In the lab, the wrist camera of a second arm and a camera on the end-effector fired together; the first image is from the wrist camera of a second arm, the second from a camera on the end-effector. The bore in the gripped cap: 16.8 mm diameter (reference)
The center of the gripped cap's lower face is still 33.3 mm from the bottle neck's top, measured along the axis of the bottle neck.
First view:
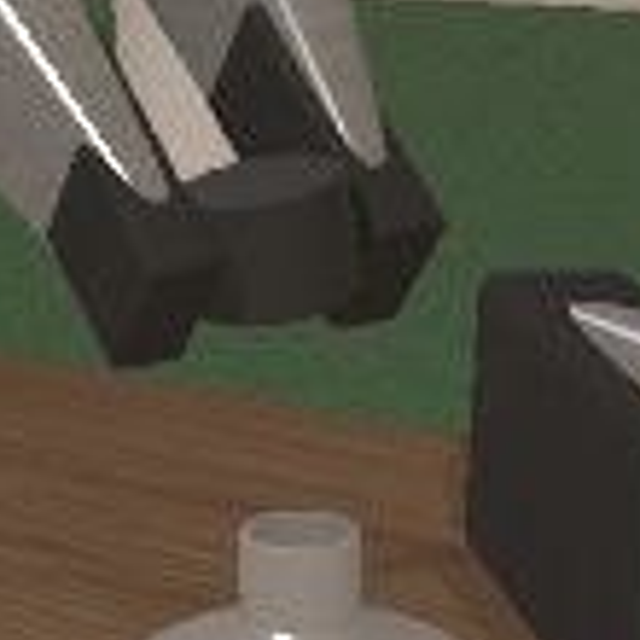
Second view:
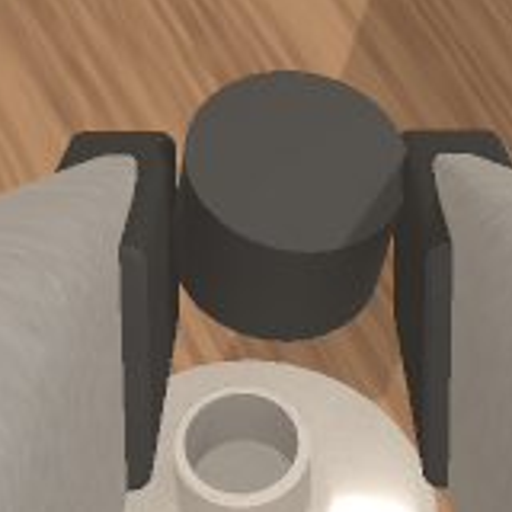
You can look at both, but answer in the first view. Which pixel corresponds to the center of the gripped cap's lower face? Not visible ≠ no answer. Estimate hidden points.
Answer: (277, 298)
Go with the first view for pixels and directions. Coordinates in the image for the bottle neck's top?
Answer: (298, 530)
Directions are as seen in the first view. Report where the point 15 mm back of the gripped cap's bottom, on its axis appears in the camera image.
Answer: (260, 186)
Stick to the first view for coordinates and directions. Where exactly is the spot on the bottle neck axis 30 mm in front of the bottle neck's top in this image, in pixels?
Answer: (294, 312)
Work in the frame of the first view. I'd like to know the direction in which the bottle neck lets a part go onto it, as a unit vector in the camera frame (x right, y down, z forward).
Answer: [0.07, 0.95, 0.30]
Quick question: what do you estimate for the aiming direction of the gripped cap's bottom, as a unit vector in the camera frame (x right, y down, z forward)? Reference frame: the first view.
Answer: [0.19, 0.92, 0.33]
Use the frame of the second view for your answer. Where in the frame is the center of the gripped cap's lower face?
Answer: (276, 252)
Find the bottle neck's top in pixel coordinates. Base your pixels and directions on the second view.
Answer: (241, 442)
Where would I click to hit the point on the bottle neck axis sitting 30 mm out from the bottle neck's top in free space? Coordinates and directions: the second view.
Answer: (234, 297)
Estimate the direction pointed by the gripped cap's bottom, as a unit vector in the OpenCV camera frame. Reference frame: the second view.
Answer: [-0.14, 0.57, 0.81]
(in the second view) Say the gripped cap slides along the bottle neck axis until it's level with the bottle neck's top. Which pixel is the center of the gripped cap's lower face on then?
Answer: (278, 418)
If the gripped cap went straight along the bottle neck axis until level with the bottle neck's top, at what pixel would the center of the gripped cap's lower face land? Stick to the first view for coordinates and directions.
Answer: (282, 543)
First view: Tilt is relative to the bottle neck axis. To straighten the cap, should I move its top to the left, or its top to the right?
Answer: Top to the right
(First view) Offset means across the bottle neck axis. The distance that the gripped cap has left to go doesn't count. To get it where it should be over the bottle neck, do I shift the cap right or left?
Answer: right
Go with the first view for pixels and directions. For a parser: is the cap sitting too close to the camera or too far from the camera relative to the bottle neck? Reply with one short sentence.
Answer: It is too close to the camera.
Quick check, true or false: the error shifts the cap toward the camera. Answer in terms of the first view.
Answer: True
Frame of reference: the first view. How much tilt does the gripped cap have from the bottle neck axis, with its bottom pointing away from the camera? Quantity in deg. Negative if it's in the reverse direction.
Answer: +4
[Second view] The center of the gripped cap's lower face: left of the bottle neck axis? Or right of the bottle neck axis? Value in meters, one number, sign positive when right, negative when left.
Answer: +0.004
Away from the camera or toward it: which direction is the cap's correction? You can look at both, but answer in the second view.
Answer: Toward the camera.
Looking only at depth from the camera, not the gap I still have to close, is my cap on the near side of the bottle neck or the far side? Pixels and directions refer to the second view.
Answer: It's on the far side.
